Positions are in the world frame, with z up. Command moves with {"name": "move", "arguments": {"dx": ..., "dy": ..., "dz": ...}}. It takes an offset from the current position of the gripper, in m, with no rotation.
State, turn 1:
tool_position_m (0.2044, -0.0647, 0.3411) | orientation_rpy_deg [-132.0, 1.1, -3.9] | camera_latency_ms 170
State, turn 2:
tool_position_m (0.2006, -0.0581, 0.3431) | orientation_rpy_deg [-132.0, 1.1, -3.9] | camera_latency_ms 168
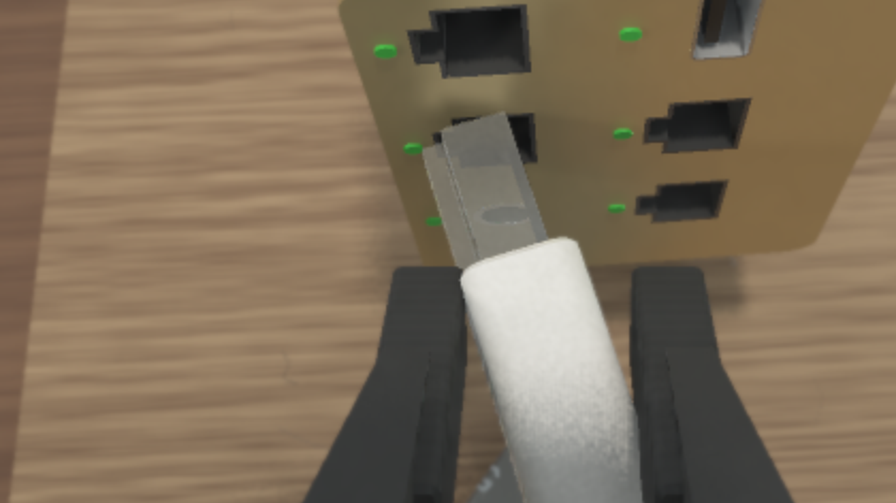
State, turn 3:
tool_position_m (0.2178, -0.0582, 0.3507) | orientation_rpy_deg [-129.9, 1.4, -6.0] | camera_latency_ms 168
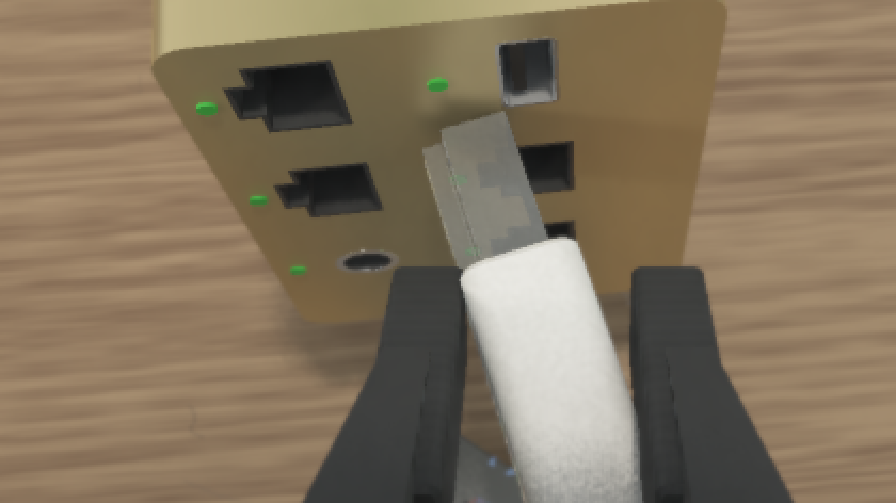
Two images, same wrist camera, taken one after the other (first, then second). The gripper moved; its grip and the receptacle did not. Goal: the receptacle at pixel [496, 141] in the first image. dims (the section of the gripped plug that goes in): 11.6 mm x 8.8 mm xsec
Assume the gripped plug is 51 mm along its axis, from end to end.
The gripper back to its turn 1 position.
{"name": "move", "arguments": {"dx": -0.0134, "dy": -0.0065, "dz": -0.0096}}
